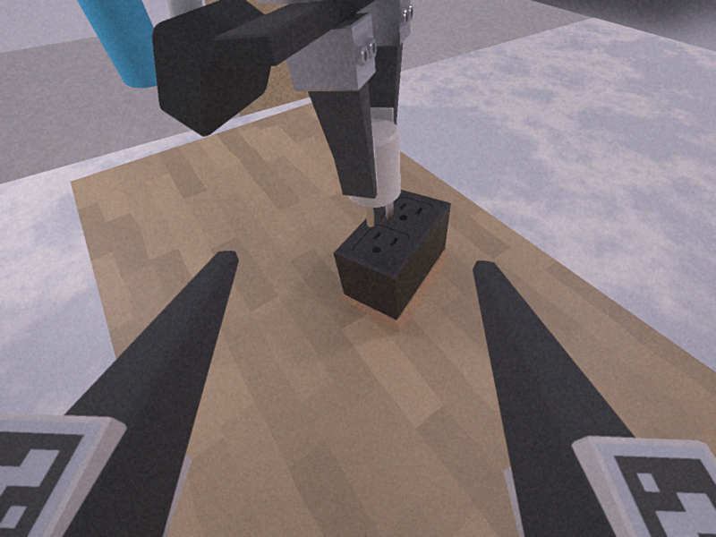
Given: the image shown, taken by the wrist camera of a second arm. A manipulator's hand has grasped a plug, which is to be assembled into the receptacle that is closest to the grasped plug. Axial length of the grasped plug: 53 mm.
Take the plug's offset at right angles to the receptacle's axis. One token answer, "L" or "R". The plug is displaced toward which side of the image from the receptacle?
L
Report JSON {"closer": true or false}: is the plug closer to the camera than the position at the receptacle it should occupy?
{"closer": false}
